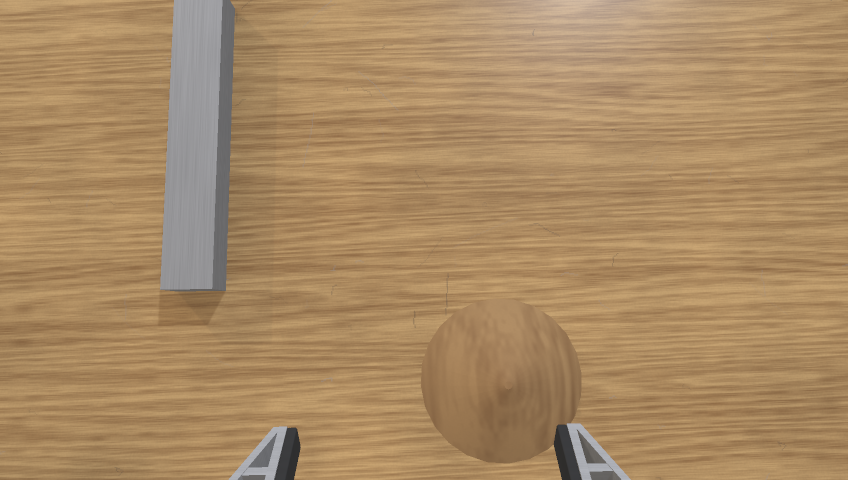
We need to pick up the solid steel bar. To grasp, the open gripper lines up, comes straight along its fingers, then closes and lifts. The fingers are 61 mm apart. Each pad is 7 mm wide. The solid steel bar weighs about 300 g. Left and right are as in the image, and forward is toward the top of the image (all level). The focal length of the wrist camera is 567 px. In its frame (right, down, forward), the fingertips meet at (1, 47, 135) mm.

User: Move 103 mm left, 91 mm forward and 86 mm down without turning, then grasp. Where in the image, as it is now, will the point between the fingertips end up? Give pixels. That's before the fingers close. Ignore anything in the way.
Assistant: (175, 163)

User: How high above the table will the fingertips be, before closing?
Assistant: 9 mm

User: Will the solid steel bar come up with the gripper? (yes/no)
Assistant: yes

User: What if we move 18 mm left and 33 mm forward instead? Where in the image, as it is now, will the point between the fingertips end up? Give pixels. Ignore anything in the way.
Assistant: (354, 296)

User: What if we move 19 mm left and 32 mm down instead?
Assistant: (361, 412)
